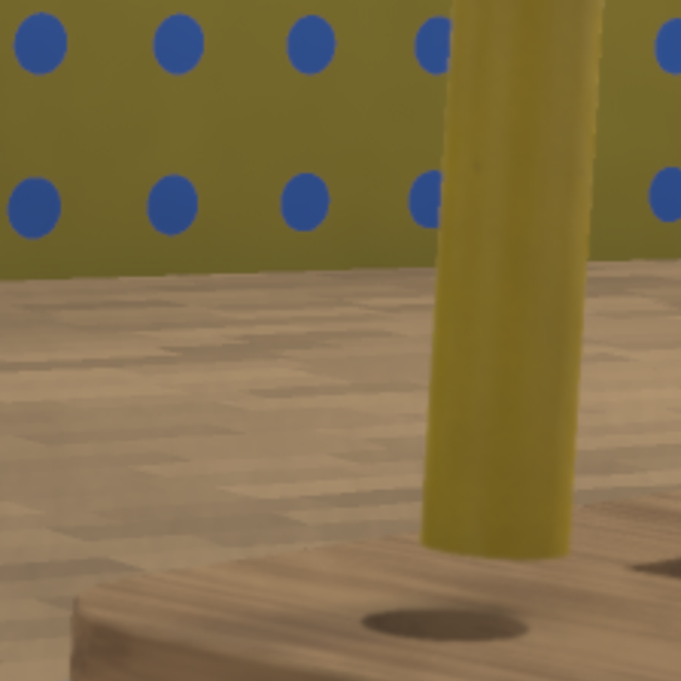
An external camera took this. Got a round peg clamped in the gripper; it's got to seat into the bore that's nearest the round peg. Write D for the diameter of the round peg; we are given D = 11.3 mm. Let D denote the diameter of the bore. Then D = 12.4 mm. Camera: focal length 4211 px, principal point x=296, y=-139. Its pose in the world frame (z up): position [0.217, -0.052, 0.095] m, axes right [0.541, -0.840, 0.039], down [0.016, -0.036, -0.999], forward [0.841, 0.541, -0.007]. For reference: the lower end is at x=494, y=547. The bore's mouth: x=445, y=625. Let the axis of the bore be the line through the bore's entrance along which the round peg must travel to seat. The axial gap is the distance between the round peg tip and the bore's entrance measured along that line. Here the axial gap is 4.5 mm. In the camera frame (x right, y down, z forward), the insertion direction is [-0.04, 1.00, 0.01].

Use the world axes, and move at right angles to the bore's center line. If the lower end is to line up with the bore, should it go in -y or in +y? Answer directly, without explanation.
-y
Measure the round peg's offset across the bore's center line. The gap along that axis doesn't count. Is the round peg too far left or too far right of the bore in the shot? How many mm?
Right, 3 mm
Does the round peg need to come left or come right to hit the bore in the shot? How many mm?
Left, 3 mm
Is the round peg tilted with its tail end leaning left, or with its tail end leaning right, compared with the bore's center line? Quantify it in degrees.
Right, 1°
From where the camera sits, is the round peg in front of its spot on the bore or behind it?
behind
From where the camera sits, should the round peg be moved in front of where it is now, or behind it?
in front
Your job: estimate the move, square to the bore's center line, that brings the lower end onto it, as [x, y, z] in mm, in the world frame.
[-8.4, -0.9, 0.0]
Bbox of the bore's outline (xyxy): [360, 609, 529, 641]
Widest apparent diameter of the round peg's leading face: 150 px
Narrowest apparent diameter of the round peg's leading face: 22 px
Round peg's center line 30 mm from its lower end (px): x=518, y=147
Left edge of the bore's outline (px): x=360, y=621
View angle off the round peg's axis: 81°
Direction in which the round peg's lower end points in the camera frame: [-0.06, 1.00, -0.01]
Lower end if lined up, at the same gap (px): x=447, y=563
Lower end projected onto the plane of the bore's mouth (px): x=492, y=608
